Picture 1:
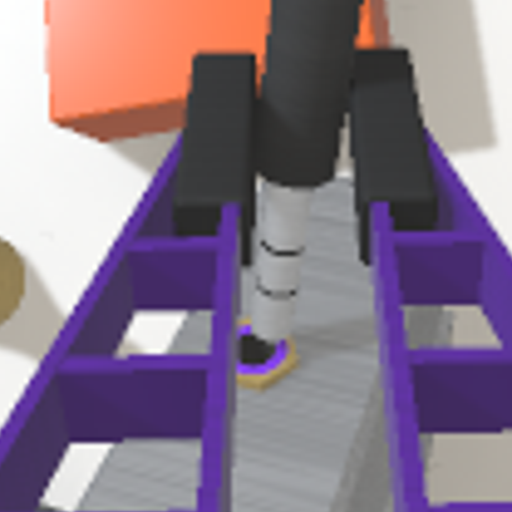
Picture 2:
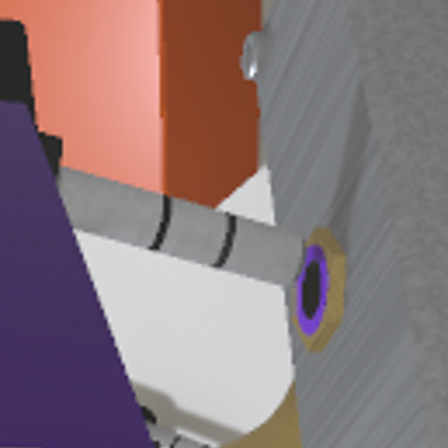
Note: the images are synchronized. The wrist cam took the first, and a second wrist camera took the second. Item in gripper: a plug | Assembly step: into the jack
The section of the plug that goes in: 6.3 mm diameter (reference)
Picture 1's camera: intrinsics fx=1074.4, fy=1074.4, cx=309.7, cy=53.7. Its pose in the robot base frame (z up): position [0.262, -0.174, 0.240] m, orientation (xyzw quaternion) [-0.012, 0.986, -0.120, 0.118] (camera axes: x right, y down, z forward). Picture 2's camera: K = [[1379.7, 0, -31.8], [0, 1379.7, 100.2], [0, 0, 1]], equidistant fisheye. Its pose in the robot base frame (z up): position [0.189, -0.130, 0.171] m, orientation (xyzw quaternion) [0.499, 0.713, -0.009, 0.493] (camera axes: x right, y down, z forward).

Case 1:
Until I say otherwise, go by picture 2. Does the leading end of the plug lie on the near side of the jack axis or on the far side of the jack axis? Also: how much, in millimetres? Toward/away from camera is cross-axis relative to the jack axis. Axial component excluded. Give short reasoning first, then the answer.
Picture 2: tip at [299, 261], jack at [311, 289]
Picture 1: tip at [270, 332], jack at [253, 349]
Let g be the gap along the axis, d the offset away from picture 2's camera, and s the offset downward in picture 2
s ≈ -3.0 mm
In picture 2 it looks 1.7 mm out along the axis: 0.94 g + 0.34 d = 1.7
In picture 1 it looks 2.7 mm across the axis (right is positive): -0.55 d - 0.84 s = 2.7
Solving: g = 1.9 mm, d = -0.3 mm
Answer: Near side, 0.3 mm

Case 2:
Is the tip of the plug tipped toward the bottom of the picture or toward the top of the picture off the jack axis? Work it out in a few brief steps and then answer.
Tip at [299, 261]
20 mm back along its center line: [132, 215]
If it were straight, that would be at [127, 248]
The difference has a component of 33.0 px toward the top of the picture
At about 9.11 px/mm, that's 33.0 / 9.11 = 3.6 mm
Its back end leans asin(3.6 / 20) = 10° that way, so its tip points toward the bottom of the picture
Answer: Down
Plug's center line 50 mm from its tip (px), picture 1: [311, 39]
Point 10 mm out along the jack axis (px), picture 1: [251, 301]
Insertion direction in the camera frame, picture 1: [0.02, 0.85, 0.52]
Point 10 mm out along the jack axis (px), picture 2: [227, 283]
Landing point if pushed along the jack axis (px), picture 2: [315, 263]
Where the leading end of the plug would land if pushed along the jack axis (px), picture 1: [271, 341]
